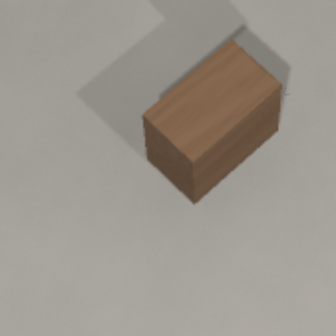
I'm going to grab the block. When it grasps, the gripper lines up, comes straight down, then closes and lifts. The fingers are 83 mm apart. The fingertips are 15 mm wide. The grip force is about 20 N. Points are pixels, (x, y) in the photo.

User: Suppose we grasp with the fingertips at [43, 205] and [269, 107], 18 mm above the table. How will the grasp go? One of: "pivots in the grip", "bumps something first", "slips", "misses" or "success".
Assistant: bumps something first
